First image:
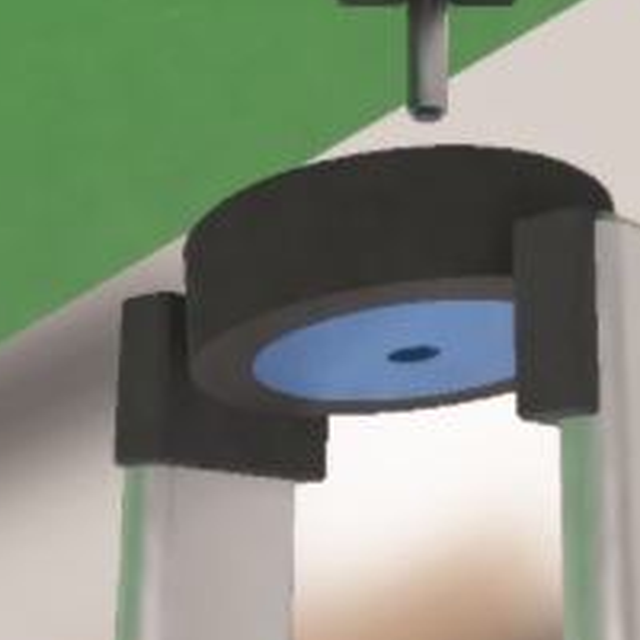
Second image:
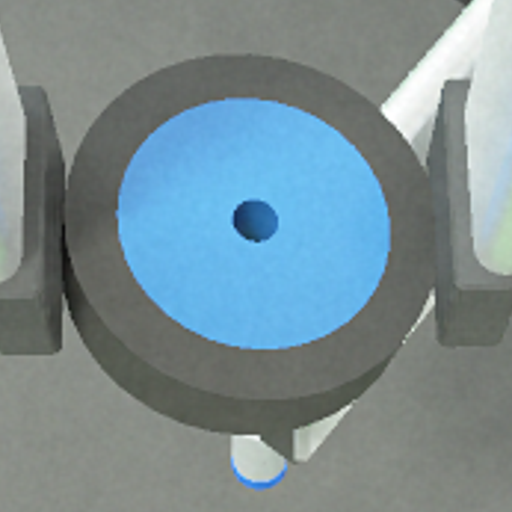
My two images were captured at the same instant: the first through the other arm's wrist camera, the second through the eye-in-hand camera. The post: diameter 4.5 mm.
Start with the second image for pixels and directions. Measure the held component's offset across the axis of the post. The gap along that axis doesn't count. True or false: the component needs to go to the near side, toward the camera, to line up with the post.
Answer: True

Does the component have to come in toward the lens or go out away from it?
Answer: in

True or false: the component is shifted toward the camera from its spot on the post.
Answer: False

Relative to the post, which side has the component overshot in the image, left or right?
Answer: Left

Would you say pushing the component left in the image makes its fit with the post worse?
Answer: Yes

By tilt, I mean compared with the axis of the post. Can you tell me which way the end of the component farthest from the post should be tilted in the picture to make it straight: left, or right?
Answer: Left

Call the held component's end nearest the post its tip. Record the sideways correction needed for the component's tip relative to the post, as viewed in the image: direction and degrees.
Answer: Right, 9°

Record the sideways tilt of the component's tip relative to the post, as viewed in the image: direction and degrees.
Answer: Left, 9°
